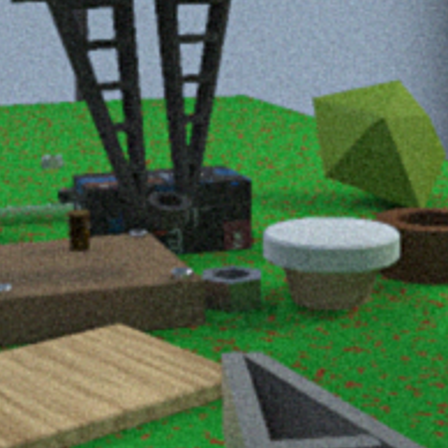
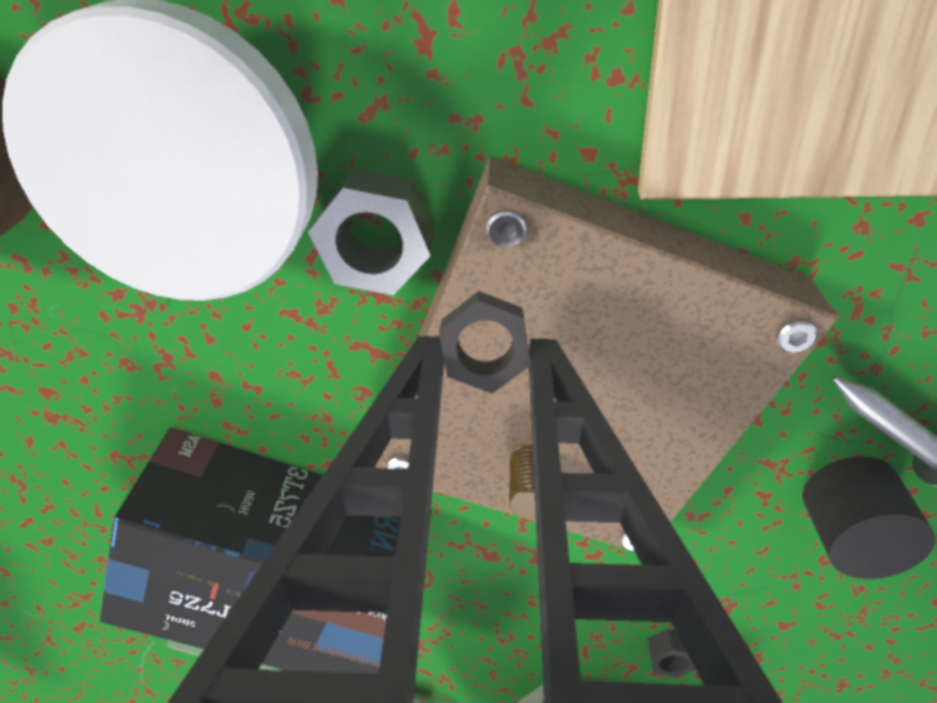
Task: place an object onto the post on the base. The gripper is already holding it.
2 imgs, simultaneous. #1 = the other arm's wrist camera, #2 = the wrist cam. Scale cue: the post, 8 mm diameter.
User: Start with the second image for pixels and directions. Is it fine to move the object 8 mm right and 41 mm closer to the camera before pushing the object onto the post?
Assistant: No. That move goes the wrong way. Swing the object's rear end 17 deg farther from the camera, pivoting on its leading end. Shift the object 8 mm right and 41 mm farther from the camera. Then push it straight on.

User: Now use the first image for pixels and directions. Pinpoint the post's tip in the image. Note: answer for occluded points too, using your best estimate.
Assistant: [78, 211]

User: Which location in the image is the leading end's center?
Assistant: [166, 220]

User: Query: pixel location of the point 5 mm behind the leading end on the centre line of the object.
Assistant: [168, 205]

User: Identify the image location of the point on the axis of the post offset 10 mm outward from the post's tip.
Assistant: [76, 183]

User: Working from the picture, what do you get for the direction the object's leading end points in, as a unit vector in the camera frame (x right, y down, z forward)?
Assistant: [-0.13, 0.89, 0.44]

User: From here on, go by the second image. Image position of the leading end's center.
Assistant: [485, 335]

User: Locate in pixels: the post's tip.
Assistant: [529, 505]

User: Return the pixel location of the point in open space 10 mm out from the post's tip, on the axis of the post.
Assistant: [530, 546]

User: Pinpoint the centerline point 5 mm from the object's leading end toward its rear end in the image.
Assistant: [485, 344]

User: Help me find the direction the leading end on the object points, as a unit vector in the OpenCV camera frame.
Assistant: [0.03, -0.31, 0.95]

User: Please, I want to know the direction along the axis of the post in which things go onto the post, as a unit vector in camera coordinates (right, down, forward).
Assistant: [0.06, -0.57, 0.82]

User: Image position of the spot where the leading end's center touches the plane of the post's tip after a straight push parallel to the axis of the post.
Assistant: [486, 327]

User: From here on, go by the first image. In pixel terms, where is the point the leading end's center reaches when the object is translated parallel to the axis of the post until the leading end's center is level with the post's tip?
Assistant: [166, 226]
